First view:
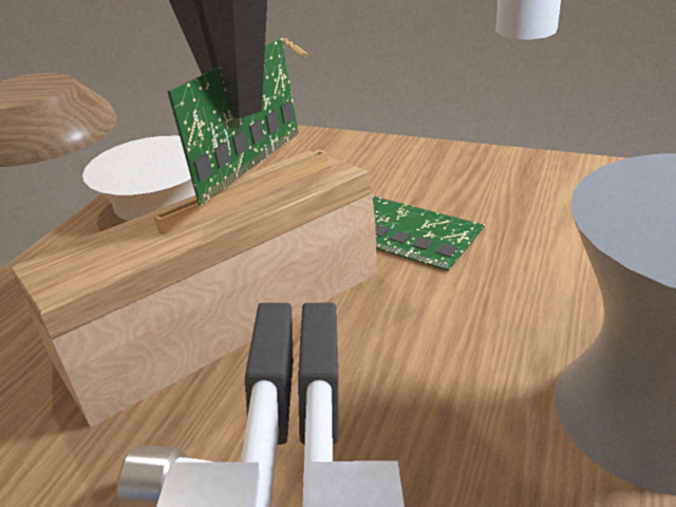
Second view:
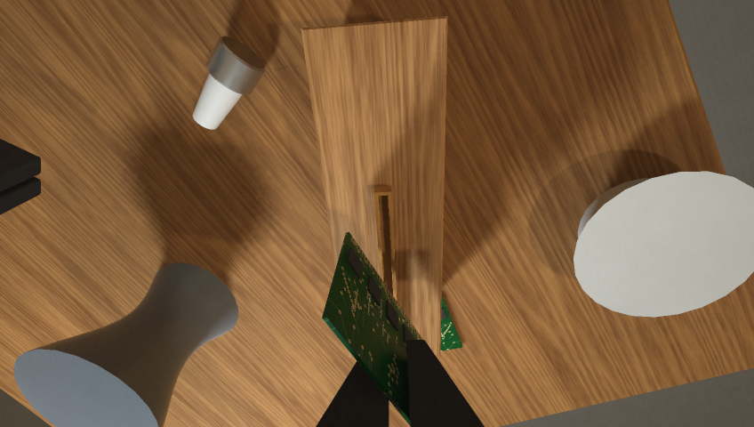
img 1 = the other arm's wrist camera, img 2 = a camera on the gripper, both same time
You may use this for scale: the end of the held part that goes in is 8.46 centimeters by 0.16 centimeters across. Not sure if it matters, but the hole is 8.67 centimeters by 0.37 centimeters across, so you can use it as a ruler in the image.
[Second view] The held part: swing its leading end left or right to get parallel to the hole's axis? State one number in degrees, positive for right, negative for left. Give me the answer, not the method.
0

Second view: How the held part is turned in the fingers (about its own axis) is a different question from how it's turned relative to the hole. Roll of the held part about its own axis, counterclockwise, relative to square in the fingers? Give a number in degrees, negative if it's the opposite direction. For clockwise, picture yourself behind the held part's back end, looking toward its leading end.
26

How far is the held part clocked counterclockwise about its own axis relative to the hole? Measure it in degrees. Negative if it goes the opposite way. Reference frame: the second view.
26

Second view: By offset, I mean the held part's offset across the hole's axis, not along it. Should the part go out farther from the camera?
No

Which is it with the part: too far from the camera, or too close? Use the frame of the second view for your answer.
Too far from the camera, 7.5 mm.
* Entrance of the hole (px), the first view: (245, 181)
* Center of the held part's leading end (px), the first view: (253, 166)
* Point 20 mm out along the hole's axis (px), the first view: (236, 140)
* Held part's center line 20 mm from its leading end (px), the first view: (244, 125)
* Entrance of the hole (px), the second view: (388, 286)
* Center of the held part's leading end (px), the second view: (397, 305)
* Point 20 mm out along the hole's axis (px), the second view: (388, 317)
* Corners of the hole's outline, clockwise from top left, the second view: (378, 196), (387, 196), (396, 356), (389, 356)
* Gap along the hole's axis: 4.2 mm
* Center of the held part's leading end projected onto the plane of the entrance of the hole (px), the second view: (397, 299)
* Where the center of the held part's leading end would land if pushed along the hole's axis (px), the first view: (255, 174)
